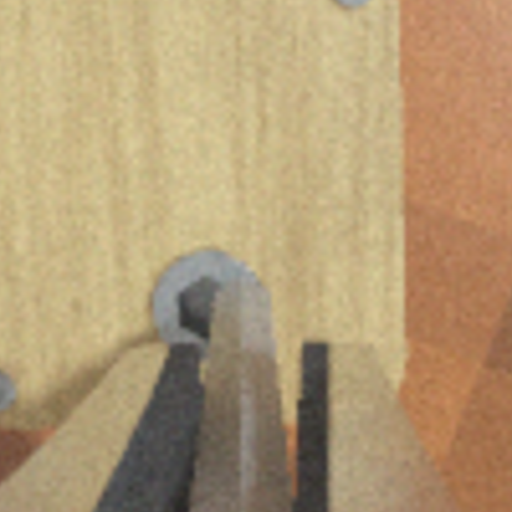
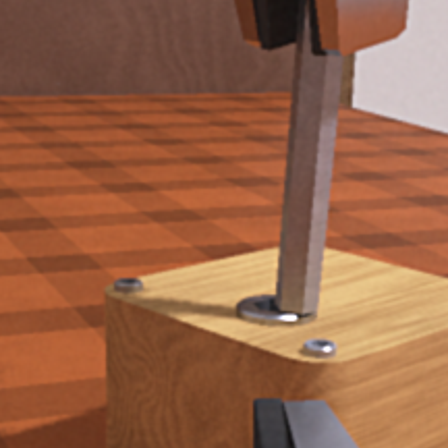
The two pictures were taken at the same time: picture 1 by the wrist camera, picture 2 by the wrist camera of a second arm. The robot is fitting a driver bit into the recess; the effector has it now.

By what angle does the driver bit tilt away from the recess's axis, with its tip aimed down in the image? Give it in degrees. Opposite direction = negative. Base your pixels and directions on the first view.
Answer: -1

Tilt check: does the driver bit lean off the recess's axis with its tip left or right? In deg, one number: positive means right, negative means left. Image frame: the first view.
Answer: -4

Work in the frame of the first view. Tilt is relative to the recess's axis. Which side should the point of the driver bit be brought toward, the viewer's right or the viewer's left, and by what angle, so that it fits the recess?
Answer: The viewer's right, 4°

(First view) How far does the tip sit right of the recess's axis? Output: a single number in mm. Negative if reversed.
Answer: 4.5

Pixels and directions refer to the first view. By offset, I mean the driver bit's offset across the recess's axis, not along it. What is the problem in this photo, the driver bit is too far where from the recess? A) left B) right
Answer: B

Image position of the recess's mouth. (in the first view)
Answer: [207, 308]

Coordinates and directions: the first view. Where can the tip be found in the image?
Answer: [243, 306]

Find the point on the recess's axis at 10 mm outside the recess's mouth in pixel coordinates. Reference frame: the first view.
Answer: [198, 325]

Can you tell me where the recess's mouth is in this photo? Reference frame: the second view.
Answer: [276, 305]

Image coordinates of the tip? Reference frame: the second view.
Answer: [296, 308]

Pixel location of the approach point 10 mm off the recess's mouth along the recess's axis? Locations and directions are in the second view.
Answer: [278, 250]

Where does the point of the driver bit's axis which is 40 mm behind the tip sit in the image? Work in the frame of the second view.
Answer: [317, 73]

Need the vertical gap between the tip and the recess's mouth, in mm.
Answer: 0.4 mm

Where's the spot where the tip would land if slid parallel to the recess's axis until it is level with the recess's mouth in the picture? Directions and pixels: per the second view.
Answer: [296, 310]

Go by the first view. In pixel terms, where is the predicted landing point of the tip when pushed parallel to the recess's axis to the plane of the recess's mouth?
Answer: [243, 305]

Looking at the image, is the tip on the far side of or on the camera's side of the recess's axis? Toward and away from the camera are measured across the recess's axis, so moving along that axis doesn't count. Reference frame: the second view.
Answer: Camera's side

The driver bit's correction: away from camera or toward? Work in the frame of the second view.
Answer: Away from the camera.
